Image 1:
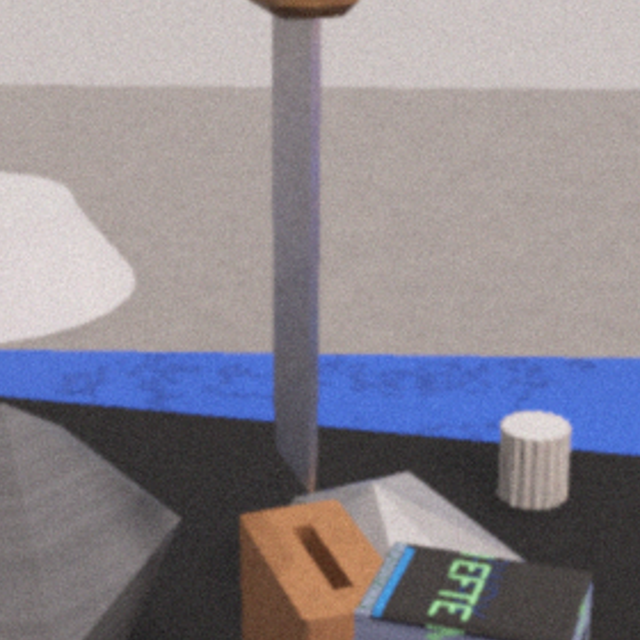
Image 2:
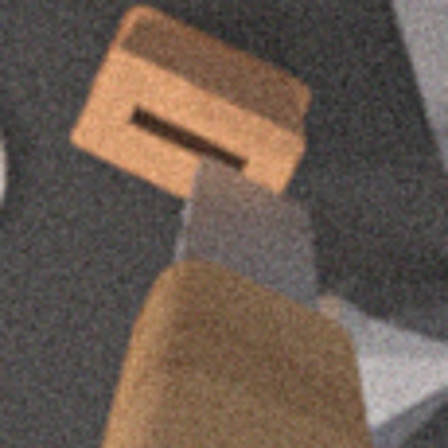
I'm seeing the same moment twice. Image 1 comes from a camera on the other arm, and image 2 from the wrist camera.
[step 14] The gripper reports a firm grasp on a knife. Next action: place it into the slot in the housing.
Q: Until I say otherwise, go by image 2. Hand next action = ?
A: Shift the knife 10 mm left and 4 mm up in the image. Then slide it straight in.
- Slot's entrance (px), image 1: (321, 555)
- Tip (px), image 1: (294, 469)
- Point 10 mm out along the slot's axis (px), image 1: (321, 498)
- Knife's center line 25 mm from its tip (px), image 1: (295, 321)
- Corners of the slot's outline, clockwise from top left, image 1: (290, 527), (311, 524), (354, 586), (333, 590)
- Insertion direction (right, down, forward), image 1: [0.00, 0.93, 0.38]
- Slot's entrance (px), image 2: (188, 141)
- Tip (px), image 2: (252, 181)
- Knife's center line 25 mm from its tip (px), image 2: (250, 224)
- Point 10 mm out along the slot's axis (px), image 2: (185, 154)
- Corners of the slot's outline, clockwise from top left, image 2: (135, 103), (250, 159), (240, 178), (126, 122)
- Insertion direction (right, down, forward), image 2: [0.00, -0.22, 0.97]
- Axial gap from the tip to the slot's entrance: 10 mm
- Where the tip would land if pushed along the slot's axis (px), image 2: (253, 168)
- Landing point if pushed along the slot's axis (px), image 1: (295, 523)
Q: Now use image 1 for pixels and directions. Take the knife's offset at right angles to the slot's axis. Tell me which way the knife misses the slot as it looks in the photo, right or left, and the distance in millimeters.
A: Left, 4 millimeters
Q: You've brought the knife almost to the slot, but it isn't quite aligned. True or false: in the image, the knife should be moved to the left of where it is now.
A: False
